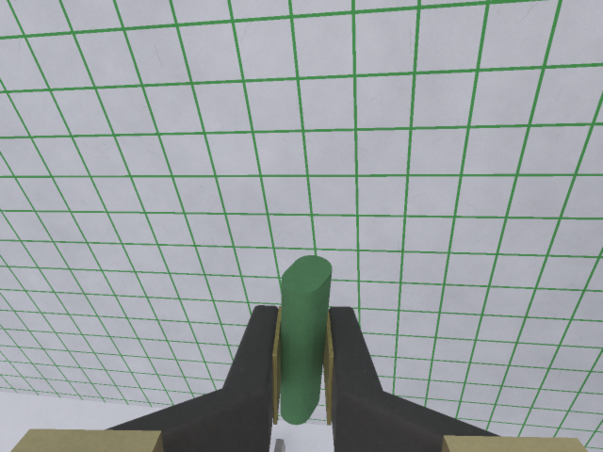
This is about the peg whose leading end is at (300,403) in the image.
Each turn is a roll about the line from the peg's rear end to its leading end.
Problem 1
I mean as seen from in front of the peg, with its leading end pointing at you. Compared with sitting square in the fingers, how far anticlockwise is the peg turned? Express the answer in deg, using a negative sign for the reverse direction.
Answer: +29
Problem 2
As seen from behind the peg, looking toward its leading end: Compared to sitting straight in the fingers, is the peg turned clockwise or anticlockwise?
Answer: Clockwise
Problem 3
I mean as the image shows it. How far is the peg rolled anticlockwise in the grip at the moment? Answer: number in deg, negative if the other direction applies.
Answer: -29
